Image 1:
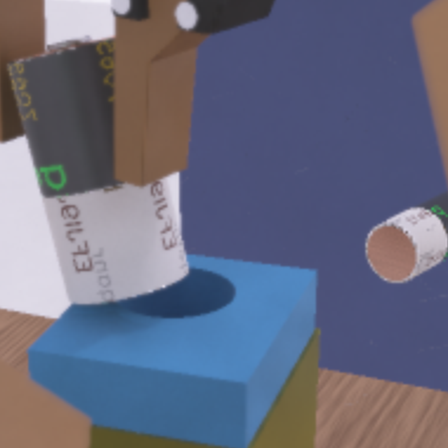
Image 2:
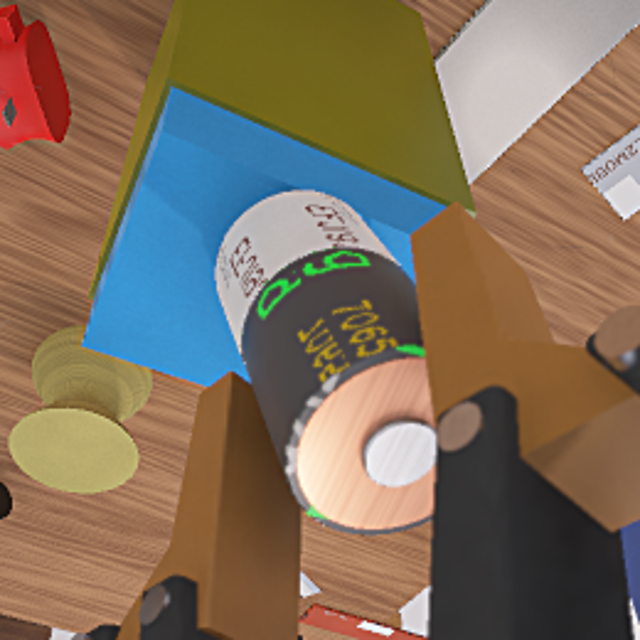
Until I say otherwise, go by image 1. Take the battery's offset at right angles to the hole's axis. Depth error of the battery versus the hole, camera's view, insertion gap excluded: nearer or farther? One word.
nearer
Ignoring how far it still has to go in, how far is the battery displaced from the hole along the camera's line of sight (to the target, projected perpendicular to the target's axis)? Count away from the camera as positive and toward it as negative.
-5.3 mm
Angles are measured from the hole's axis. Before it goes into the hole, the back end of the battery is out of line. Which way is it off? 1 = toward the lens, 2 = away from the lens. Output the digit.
2
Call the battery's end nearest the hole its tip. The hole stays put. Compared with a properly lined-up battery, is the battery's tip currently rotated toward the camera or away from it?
The tip is rotated 12° toward the camera.
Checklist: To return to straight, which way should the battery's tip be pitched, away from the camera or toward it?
The tip should be pitched 12° away from the camera.
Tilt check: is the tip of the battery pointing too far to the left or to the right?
right
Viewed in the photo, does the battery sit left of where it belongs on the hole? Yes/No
Yes
